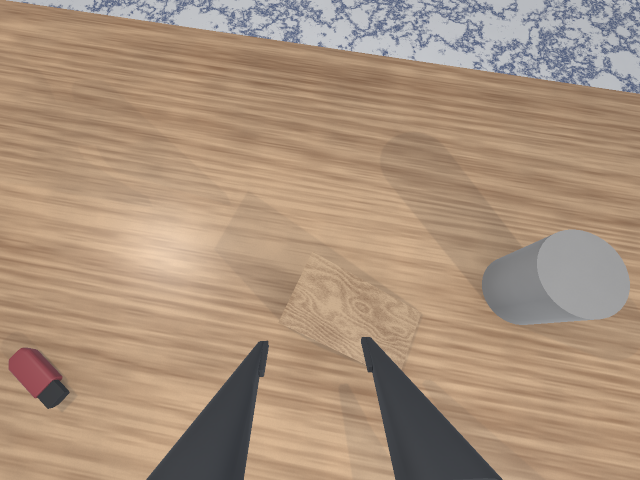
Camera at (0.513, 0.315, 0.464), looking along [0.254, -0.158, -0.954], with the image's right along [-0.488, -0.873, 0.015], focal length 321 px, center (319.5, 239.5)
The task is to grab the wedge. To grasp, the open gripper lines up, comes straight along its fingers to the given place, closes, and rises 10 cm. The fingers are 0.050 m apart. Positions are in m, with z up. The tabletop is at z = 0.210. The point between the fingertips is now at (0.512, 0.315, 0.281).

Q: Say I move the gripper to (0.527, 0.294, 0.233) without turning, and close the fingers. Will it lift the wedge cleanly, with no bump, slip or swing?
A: No.

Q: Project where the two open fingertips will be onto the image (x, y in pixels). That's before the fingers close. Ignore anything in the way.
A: (296, 308) and (366, 305)

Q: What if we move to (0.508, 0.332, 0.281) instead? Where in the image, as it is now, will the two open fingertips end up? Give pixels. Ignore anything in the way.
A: (243, 366) and (338, 362)

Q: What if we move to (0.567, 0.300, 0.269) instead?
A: (255, 251) and (334, 248)

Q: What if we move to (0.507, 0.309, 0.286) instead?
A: (282, 346) and (377, 342)

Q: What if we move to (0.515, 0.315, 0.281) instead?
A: (266, 339) and (358, 335)

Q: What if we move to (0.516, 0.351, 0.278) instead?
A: (207, 372) and (300, 368)

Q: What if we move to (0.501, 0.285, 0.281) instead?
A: (328, 334) and (419, 331)
